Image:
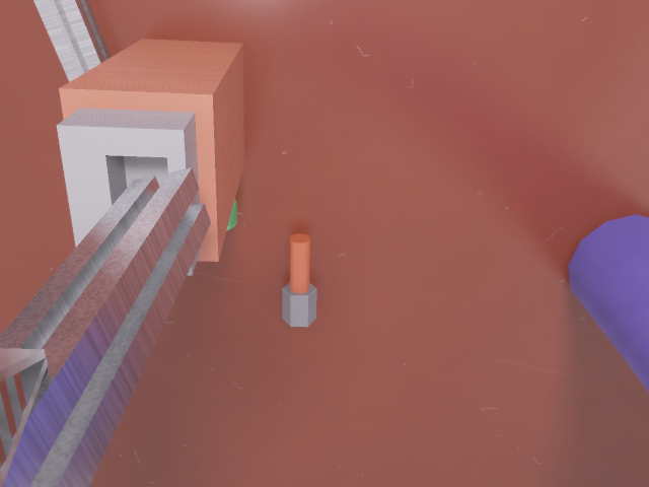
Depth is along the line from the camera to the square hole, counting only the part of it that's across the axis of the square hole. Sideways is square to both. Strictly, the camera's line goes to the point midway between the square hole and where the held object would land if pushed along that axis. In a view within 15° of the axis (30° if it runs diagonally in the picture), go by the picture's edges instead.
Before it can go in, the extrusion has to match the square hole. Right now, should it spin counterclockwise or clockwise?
clockwise
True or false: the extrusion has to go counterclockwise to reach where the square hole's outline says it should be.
False.
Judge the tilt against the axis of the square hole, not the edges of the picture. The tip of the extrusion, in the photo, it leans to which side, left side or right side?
right
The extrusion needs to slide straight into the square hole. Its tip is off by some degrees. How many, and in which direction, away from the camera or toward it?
3 degrees, toward the camera.
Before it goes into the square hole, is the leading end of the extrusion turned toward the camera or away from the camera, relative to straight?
toward
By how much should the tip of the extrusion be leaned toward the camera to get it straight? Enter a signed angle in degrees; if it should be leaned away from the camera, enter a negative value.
-3°
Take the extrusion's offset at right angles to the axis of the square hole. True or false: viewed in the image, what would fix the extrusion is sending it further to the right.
False
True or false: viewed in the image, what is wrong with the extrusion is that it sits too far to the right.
True
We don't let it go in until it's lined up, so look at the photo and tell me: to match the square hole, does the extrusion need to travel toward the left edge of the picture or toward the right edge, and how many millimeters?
Toward the left edge, 12.4 mm
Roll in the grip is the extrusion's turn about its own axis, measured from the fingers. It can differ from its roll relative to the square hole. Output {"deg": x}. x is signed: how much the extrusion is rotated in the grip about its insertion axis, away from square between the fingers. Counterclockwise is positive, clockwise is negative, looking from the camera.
{"deg": 16}
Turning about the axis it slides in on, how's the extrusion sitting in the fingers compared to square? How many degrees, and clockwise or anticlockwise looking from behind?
16 degrees anticlockwise
